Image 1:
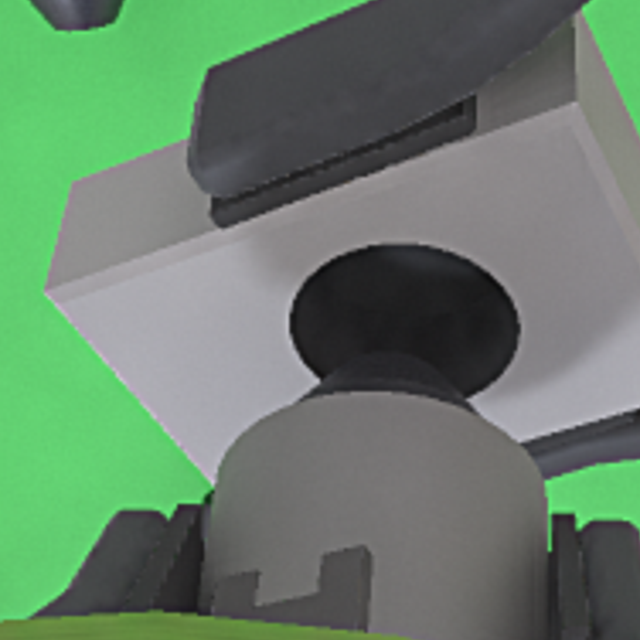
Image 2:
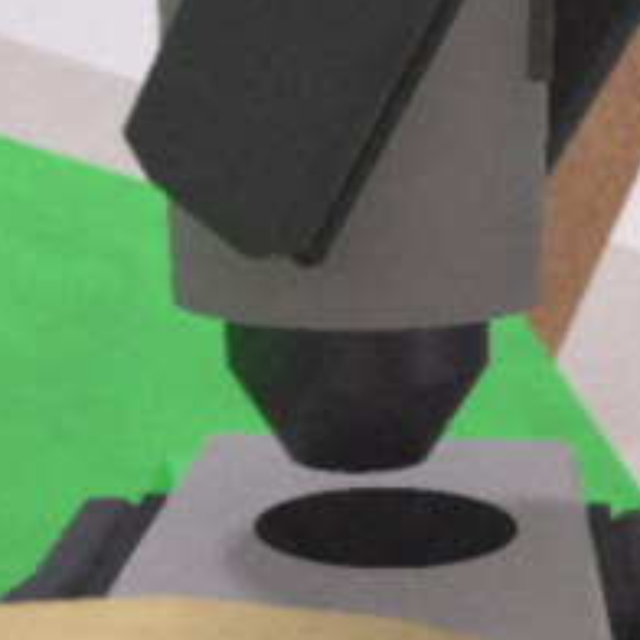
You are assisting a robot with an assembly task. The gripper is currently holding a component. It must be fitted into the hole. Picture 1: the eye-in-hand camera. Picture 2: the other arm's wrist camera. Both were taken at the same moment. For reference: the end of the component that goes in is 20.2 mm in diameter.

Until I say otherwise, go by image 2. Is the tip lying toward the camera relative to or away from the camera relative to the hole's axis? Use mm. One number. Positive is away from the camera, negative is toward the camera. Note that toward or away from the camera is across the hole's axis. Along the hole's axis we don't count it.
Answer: +3

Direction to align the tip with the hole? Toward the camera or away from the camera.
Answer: toward

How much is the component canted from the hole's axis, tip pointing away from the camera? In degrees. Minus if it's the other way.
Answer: -1
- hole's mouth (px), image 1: (404, 331)
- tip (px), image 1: (389, 395)
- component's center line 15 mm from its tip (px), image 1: (380, 528)
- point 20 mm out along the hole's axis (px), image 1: (394, 503)
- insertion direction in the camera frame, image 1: [0.01, -0.78, 0.63]
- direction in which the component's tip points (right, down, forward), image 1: [0.02, -0.79, 0.62]
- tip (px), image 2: (359, 454)
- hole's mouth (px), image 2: (386, 524)
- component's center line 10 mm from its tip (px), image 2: (357, 328)
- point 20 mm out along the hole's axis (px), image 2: (387, 268)
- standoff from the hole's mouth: 5 mm
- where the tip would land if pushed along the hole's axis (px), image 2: (359, 514)
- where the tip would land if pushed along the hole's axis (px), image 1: (392, 355)
